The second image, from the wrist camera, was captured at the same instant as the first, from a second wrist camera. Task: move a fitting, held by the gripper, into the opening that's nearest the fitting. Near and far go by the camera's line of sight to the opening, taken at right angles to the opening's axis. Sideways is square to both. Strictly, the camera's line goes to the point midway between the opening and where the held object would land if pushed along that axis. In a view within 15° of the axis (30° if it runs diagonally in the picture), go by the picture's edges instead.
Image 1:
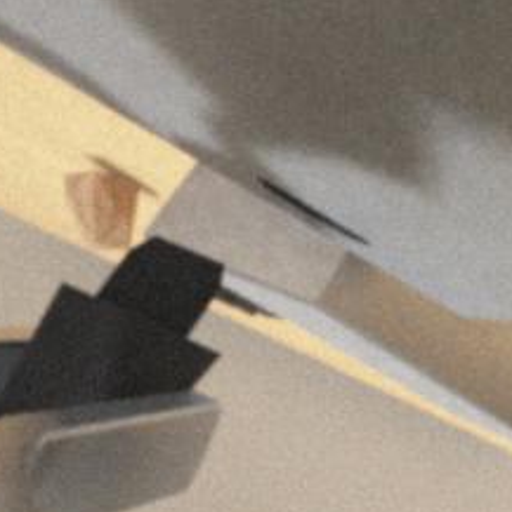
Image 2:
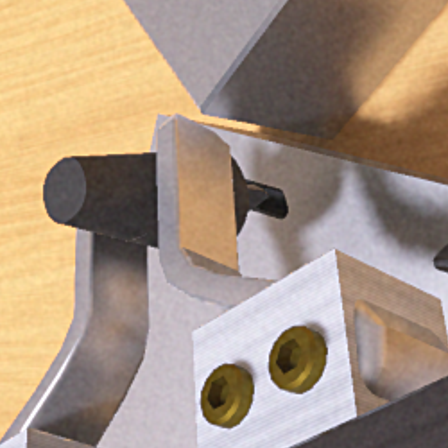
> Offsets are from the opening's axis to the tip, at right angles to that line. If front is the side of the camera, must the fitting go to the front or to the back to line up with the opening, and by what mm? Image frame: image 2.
To the back, 6.4 mm.
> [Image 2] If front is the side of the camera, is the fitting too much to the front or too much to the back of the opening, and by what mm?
Too much to the front, 6.4 mm.
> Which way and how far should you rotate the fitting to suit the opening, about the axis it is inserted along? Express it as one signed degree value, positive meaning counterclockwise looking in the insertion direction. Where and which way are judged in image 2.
-43.4°
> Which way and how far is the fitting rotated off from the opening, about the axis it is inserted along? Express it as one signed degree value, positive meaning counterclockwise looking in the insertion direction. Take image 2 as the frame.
+43.4°
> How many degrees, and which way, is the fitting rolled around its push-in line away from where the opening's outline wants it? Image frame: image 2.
43.4° counterclockwise.
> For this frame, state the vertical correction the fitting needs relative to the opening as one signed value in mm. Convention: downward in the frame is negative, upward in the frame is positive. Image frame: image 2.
+1.5 mm
